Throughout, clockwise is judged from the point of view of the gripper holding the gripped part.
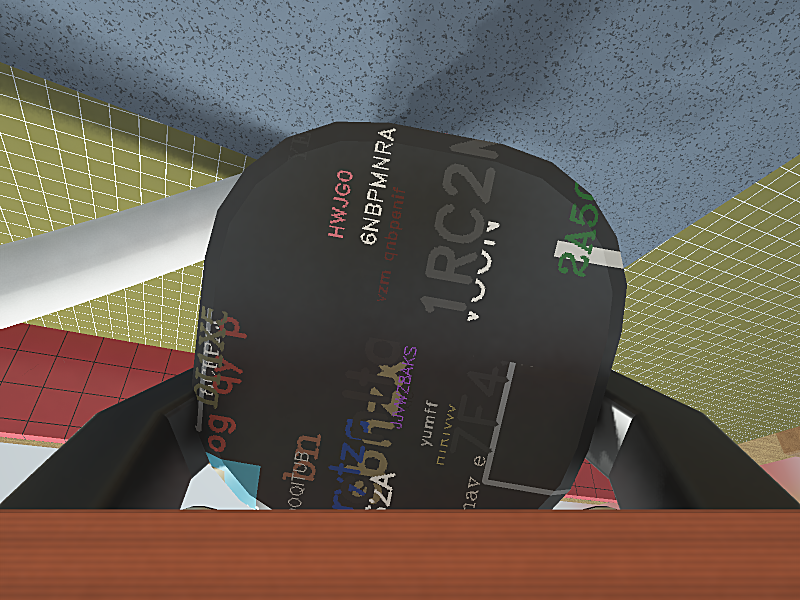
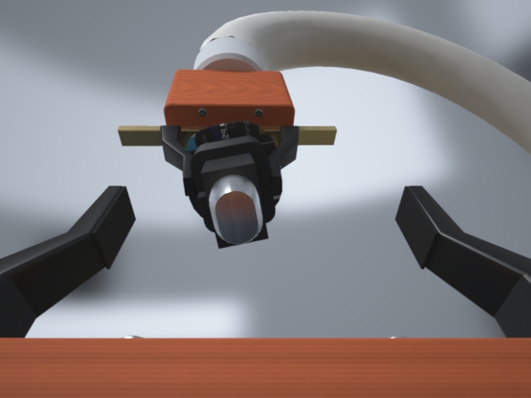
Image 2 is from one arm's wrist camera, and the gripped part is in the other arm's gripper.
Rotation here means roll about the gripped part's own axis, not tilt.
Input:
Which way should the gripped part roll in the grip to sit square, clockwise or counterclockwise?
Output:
counterclockwise
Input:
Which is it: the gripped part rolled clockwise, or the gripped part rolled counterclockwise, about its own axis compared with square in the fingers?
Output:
clockwise
